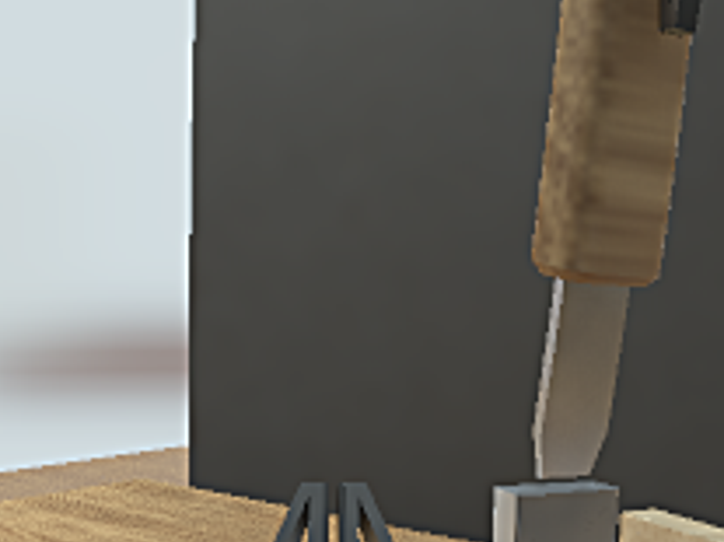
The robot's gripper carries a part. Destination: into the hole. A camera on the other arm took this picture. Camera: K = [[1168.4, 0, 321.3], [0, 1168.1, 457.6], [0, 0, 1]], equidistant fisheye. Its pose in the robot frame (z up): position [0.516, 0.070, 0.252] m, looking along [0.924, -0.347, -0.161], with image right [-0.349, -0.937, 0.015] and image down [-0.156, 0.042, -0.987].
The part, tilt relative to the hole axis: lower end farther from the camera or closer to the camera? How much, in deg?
farther, 6°
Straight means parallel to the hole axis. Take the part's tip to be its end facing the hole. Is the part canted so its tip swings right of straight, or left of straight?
Left
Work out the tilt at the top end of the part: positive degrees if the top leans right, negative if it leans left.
+6°
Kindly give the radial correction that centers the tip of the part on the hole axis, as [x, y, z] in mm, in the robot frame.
[1.7, 0.0, 0.0]
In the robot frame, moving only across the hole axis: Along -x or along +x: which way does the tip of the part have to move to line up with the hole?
+x
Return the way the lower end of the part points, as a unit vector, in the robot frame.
[0.15, 0.04, -0.99]
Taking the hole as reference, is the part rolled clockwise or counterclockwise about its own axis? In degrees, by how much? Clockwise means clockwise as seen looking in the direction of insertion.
counterclockwise, 6°
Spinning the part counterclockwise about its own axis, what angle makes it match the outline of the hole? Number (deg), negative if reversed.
-6
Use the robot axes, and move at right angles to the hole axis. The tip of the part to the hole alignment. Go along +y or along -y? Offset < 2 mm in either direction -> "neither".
neither
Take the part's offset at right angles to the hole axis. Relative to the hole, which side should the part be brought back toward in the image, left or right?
Left
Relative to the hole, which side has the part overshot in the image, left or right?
Right
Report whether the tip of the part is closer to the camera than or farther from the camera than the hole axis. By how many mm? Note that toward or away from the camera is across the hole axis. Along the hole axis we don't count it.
Hard to tell from this view: probably between 7.0 mm closer and 8.0 mm farther. I'd look again from closer, or from another side.
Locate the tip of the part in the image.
(563, 476)
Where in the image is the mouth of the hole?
(557, 487)
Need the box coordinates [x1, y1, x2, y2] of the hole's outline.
[512, 483, 601, 492]
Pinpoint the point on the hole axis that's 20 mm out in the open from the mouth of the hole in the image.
(562, 372)
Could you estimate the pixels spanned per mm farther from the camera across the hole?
1.0
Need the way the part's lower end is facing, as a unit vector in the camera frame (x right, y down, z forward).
[-0.10, 0.95, 0.28]
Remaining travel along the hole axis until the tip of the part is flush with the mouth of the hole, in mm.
2.3 mm
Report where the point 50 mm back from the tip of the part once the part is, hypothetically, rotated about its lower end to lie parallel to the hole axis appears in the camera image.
(573, 181)
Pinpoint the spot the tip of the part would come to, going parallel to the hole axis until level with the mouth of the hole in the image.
(562, 489)
